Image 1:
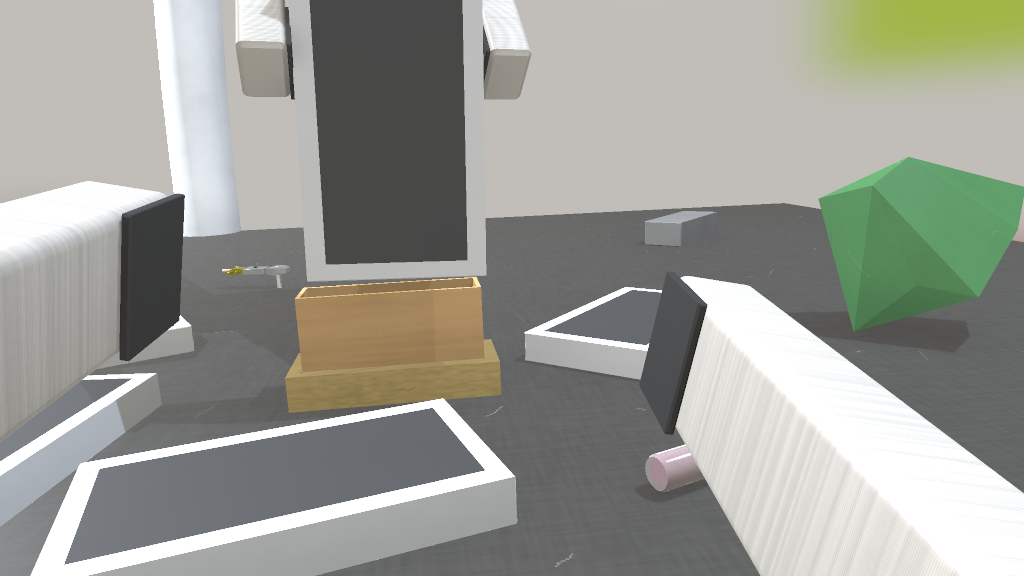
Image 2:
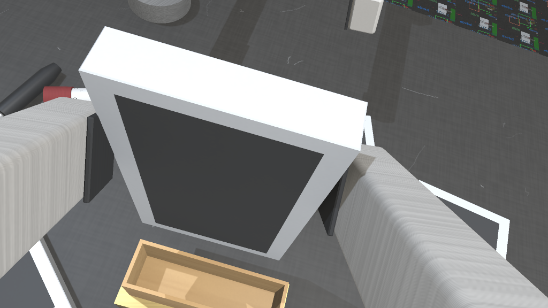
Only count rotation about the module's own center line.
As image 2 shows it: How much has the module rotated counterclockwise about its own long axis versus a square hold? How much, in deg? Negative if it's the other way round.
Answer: -8
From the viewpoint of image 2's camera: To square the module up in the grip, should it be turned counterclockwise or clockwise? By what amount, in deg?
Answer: counterclockwise, 8 degrees
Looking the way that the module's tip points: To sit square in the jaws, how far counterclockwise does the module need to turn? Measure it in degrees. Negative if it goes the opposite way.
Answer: 8
